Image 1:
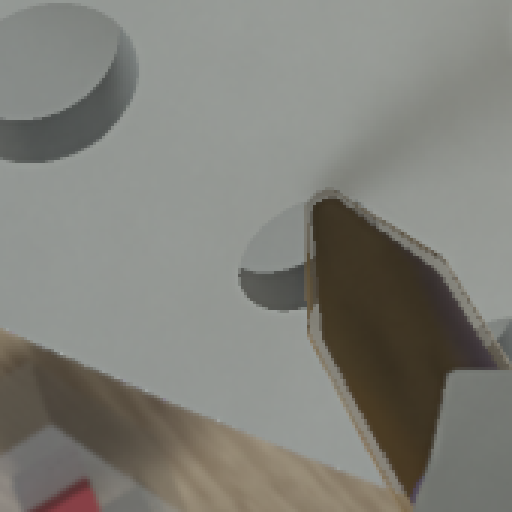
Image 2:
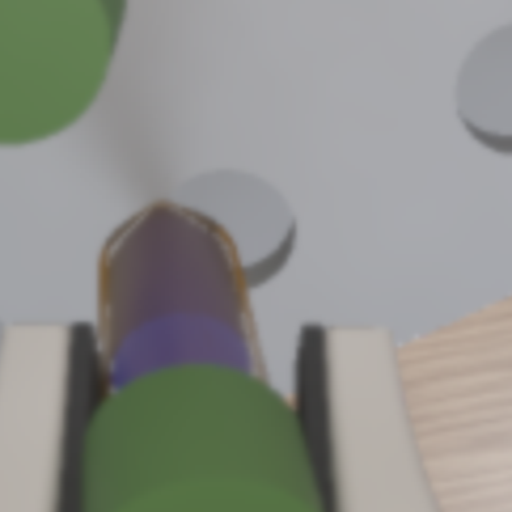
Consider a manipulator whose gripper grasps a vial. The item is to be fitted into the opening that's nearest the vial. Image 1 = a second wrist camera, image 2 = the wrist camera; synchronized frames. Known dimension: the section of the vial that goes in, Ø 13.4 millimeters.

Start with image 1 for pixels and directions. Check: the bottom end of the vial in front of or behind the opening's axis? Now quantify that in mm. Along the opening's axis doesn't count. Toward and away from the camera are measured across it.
in front, 6.1 mm
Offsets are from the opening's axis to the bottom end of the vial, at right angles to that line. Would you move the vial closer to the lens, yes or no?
No
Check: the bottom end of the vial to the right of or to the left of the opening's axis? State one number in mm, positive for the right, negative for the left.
+3.5
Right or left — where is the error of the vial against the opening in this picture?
Right
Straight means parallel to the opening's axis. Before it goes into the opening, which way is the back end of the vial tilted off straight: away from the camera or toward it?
The back end is tilted 7° away from the camera.
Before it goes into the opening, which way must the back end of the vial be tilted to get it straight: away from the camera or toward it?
The back end must be tilted 7° toward the camera.
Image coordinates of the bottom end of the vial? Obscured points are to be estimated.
(322, 201)
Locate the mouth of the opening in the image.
(310, 255)
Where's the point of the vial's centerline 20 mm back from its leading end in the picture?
(422, 378)
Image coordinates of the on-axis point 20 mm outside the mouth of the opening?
(403, 414)
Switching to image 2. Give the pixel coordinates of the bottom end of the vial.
(161, 214)
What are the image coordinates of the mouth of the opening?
(226, 232)
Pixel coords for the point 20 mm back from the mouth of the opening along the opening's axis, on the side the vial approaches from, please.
(223, 334)
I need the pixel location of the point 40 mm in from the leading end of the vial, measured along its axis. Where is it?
(193, 456)
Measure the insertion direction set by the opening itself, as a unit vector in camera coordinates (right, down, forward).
[0.02, -0.35, 0.94]
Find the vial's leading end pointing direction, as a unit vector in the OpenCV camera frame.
[-0.10, -0.35, 0.93]
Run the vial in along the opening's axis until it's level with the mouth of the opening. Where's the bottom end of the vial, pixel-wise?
(162, 211)
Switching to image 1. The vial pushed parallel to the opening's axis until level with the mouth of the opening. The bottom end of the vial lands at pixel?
(320, 198)
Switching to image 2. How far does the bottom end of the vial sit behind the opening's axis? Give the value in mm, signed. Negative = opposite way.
-1.8
